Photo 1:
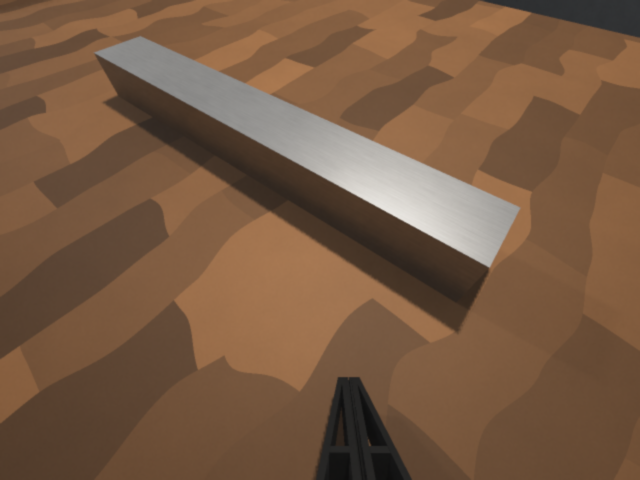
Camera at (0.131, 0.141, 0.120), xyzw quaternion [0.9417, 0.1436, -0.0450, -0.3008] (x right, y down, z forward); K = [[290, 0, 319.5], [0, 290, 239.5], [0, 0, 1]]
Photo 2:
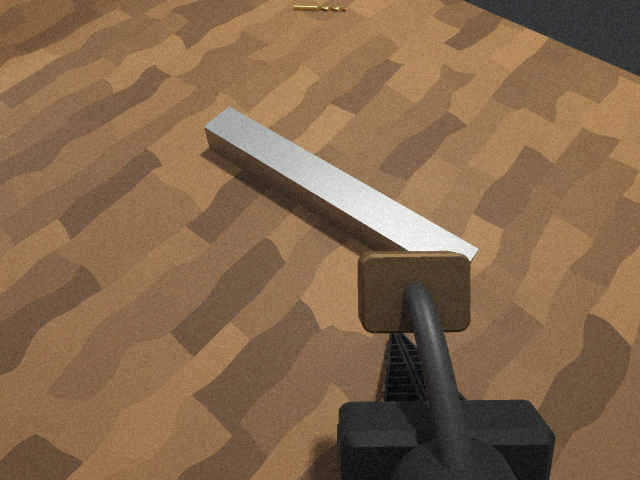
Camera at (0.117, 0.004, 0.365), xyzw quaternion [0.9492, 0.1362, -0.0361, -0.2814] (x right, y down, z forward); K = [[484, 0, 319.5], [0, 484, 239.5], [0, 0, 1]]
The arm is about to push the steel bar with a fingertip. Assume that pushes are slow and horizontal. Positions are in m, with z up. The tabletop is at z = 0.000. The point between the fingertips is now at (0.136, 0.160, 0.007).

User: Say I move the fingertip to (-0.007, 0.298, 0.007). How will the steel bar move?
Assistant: It slides, and turns clockwise by about 10° (seen from above).
